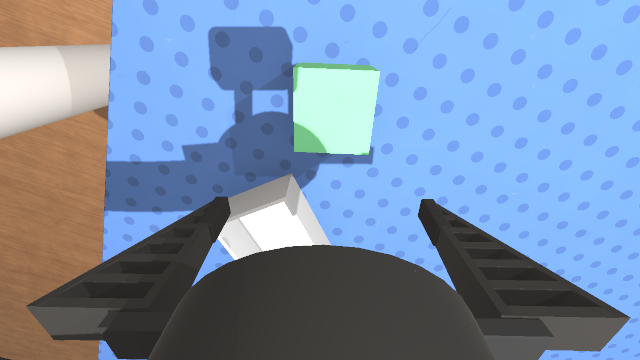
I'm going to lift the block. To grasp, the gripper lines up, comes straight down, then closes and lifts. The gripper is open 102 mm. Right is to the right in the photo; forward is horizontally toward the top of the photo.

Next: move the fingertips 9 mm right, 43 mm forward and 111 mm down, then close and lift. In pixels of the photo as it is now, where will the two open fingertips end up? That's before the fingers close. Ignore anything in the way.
[275, 87] and [397, 87]

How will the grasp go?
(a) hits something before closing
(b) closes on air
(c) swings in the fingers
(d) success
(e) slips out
d
